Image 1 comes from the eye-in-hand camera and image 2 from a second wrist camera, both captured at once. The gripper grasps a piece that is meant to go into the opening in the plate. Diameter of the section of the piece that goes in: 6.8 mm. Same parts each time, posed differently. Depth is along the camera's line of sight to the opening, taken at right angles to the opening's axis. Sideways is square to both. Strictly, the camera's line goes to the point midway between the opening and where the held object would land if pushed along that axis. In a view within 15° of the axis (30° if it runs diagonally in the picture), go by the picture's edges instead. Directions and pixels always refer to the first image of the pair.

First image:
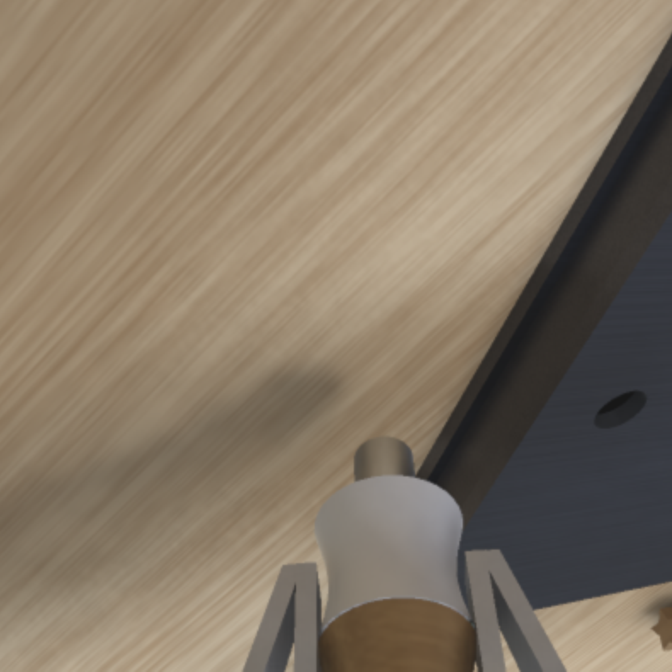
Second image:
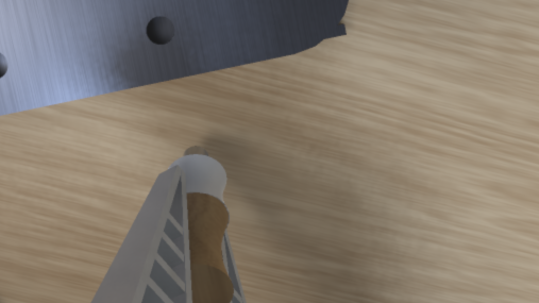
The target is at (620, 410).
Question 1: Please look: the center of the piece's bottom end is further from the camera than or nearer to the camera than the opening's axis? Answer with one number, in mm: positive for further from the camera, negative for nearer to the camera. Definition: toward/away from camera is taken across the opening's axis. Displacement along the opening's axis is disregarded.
-21.0
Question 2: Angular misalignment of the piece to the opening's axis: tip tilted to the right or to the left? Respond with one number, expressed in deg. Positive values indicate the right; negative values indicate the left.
+12.2
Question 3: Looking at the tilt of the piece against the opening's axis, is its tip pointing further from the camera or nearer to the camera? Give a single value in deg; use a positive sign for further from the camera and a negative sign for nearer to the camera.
+18.2
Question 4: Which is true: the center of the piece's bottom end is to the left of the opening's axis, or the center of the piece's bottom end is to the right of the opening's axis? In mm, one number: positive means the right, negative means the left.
-27.9
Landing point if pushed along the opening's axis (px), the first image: (379, 447)

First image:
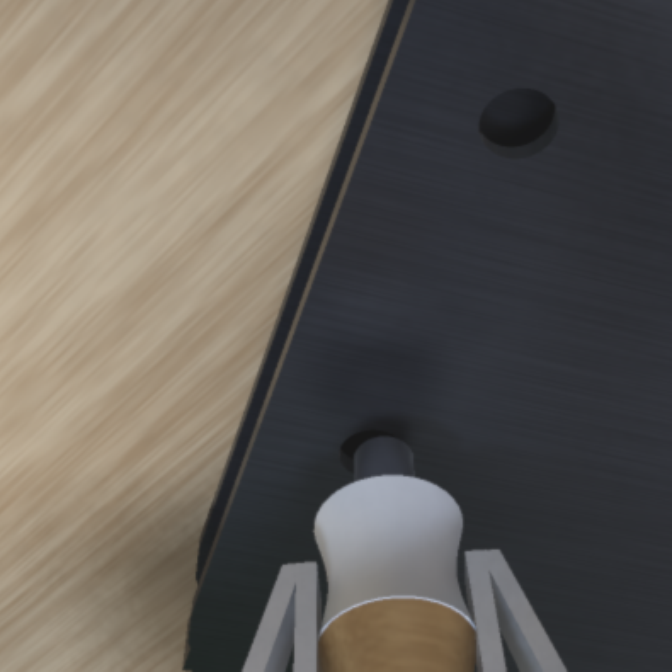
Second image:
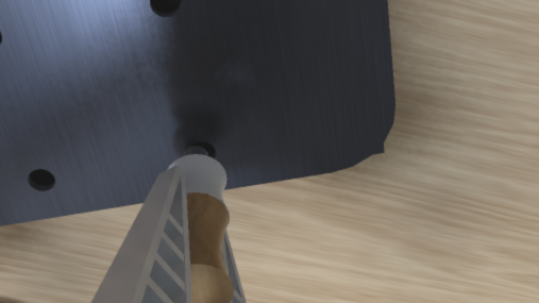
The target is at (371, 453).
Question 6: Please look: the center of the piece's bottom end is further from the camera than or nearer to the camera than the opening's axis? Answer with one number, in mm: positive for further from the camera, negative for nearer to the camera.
-1.2
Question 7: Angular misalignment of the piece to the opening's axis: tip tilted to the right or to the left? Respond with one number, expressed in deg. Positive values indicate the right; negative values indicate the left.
0.0
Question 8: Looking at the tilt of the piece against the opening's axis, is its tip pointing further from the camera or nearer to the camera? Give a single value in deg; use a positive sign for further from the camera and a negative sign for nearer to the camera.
0.0
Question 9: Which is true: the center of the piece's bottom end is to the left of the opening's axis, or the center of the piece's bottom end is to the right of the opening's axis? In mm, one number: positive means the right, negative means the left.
+1.3
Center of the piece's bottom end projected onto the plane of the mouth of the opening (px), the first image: (382, 446)
